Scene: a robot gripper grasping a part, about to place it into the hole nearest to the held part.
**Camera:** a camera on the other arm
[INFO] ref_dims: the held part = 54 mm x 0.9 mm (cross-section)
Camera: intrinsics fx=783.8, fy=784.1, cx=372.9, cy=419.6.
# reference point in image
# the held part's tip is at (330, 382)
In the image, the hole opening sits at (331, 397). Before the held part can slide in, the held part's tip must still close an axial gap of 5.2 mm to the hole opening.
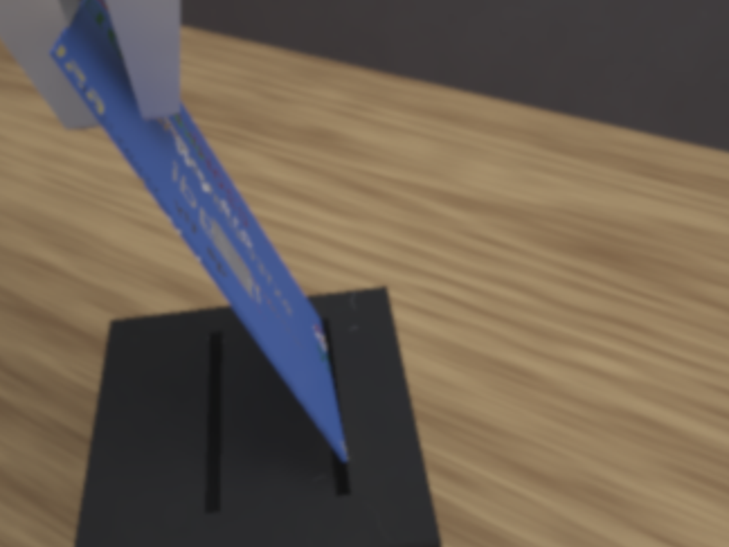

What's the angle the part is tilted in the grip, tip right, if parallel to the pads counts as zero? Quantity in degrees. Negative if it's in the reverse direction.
+21

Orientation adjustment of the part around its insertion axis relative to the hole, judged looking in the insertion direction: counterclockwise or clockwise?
clockwise

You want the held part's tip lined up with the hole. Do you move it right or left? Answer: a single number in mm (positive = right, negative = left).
0

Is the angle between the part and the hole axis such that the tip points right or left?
Right

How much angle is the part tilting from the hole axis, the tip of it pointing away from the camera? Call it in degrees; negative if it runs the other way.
-8

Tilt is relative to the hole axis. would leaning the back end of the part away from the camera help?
no

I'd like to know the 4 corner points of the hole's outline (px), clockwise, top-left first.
(316, 319), (328, 317), (351, 494), (335, 496)

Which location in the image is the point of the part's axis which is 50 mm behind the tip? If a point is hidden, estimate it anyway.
(206, 197)

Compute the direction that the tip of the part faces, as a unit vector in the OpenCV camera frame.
[0.43, 0.66, 0.62]

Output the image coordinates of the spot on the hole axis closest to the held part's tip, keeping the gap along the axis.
(329, 382)
